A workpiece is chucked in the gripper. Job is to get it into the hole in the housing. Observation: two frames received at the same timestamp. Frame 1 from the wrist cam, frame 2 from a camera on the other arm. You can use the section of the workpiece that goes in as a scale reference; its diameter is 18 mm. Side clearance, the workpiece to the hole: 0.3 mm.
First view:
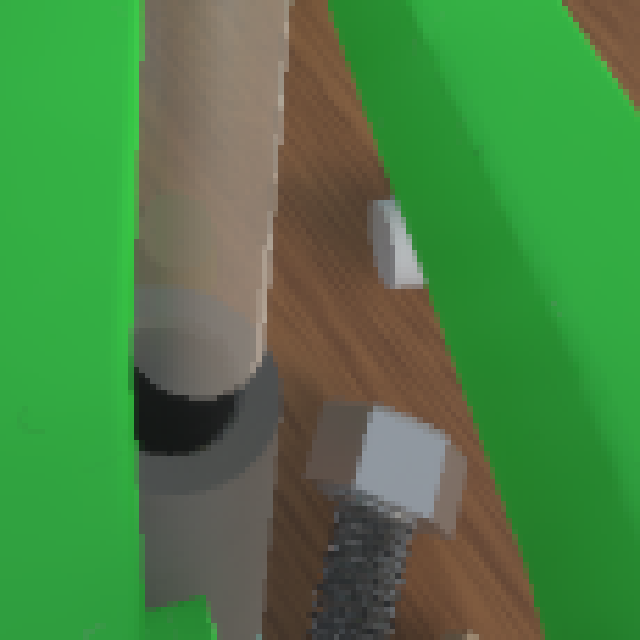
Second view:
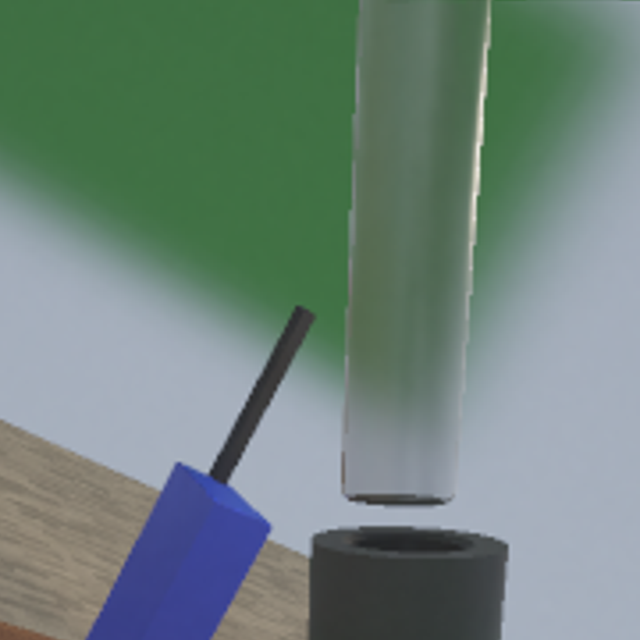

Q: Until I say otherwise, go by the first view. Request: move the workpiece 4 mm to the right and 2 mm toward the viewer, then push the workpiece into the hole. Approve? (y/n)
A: No. That move goes the wrong way. Shift the workpiece 4 mm to the left and 2 mm toward the viewer. Then push it straight in.
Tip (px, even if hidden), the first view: (193, 340)
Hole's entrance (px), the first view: (164, 383)
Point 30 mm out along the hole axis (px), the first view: (169, 224)
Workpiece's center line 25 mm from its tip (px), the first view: (199, 205)
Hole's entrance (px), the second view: (408, 541)
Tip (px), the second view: (397, 499)
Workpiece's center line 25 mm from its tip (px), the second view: (406, 331)
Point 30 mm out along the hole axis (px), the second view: (420, 336)
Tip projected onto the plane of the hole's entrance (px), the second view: (395, 536)
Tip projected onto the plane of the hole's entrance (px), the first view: (192, 369)
